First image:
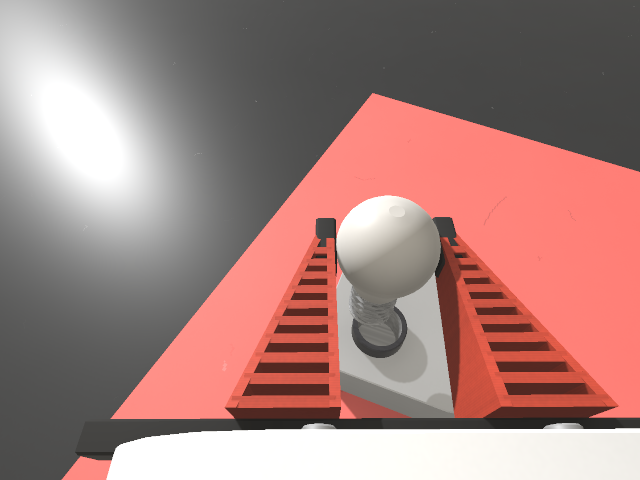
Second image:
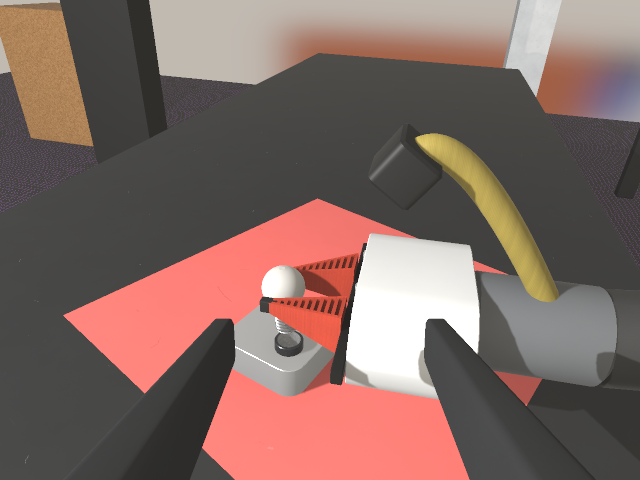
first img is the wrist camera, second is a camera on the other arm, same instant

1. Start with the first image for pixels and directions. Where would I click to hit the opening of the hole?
[380, 324]

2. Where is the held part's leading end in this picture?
[369, 307]

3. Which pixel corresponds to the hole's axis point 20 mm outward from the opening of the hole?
[388, 298]

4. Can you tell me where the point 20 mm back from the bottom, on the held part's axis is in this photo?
[380, 270]

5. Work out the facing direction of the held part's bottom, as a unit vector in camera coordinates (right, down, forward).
[-0.04, 0.65, 0.76]

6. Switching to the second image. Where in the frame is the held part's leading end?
[287, 327]

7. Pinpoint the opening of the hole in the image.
[288, 339]

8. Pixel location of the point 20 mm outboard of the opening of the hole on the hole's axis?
[288, 315]

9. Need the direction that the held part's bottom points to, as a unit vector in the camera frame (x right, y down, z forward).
[0.03, 0.89, 0.46]

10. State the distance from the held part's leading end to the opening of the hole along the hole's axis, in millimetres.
14

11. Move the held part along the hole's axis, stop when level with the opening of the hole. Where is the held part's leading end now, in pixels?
[287, 344]

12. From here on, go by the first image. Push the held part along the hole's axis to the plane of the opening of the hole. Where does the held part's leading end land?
[365, 325]

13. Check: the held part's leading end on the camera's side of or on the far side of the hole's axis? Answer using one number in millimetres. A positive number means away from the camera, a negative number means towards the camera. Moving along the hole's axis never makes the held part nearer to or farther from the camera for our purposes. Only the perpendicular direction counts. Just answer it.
-2

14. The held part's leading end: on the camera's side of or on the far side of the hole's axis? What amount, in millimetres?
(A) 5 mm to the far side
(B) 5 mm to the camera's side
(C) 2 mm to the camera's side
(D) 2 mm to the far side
C

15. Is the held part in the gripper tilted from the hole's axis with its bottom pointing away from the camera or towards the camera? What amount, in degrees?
5° towards

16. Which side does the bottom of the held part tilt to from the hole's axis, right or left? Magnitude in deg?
1° left
